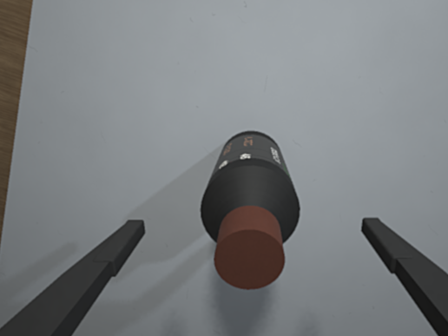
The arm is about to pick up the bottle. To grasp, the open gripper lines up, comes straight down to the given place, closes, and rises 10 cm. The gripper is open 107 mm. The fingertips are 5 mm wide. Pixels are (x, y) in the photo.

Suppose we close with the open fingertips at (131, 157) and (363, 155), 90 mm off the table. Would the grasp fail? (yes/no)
yes
